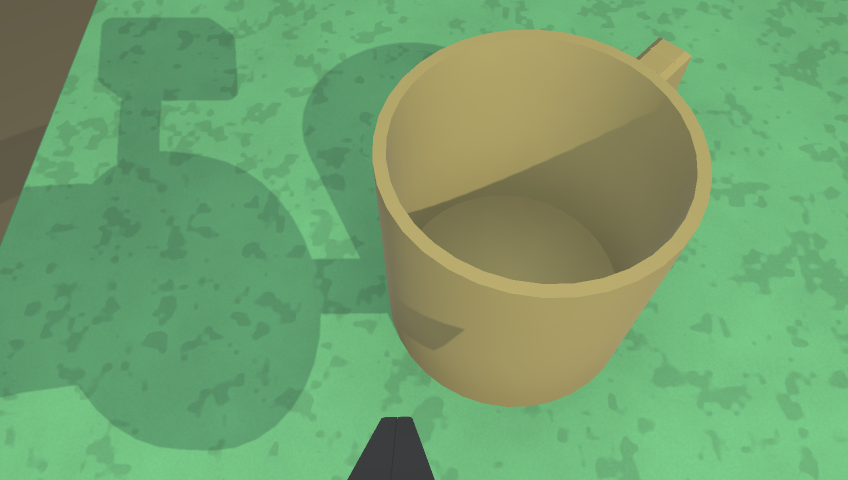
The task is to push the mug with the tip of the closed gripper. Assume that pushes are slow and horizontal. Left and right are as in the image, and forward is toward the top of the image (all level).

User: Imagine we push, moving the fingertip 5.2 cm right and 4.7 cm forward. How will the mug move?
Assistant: It slides, and turns counterclockwise by about 25° (seen from above).

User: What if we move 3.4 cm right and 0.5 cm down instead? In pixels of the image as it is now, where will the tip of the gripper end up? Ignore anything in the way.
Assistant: (546, 429)

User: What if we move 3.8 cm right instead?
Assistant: (567, 424)

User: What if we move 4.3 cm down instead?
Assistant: (403, 465)

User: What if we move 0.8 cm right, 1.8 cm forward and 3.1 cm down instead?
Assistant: (431, 388)

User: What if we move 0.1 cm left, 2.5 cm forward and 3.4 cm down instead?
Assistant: (401, 367)

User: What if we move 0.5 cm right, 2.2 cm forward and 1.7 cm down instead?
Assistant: (422, 356)

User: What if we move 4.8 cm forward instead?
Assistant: (401, 241)
